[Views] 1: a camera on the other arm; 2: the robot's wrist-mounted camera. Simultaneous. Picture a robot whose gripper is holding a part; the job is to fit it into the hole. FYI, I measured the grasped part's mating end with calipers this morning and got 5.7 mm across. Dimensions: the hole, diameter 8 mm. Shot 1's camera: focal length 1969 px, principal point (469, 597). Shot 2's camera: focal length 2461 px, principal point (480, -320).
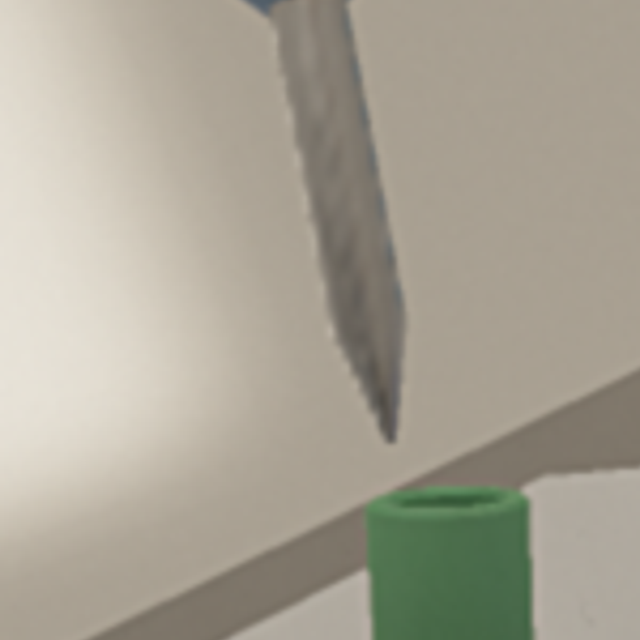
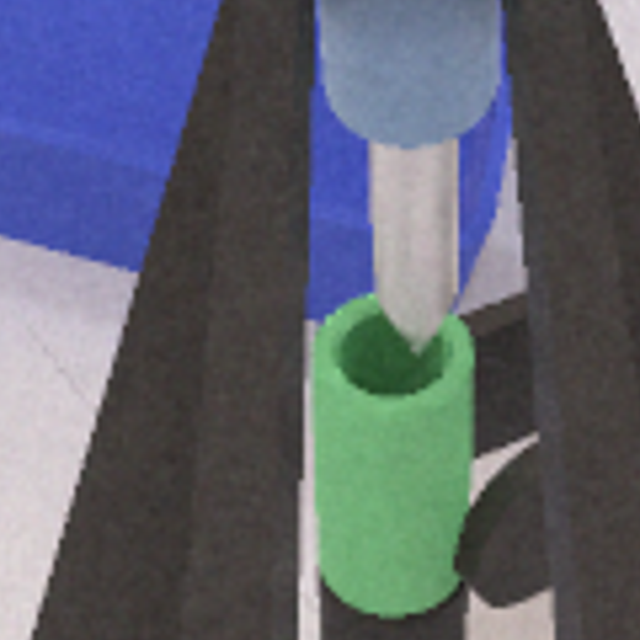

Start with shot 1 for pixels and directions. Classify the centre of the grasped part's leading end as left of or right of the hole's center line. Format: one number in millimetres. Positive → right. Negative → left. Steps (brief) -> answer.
Tip at (391, 443), hole at (447, 498)
Gap along the axis ≈ 4.0 mm
Pushed straight in, it lands at (393, 498)
Its miss has a component of 54.0 px left
Scale that way ≈ 13.86 px/mm
Offset = 54.0 / 13.86 = 3.9 mm
=> -3.9
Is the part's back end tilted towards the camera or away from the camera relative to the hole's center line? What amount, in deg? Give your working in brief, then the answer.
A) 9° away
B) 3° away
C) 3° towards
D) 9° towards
If it were straight, the part would be seen about 82° from end-on
It's seen about 91° from end-on
Its back end leans 91 - 82 = 9° away from the camera, so its tip points towards the camera
=> A
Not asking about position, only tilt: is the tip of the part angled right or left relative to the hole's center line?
right
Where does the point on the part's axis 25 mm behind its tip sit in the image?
(324, 96)
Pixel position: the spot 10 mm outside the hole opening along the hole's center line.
(442, 358)
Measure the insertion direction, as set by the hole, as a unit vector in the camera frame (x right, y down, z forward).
[0.04, 0.98, 0.21]
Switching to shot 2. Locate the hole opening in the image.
(392, 349)
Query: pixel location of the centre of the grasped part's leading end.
(418, 350)
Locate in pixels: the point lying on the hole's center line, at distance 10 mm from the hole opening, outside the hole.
(391, 254)
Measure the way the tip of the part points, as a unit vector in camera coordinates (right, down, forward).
[0.00, 0.70, 0.71]
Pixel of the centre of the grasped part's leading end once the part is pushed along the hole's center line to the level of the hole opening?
(418, 387)
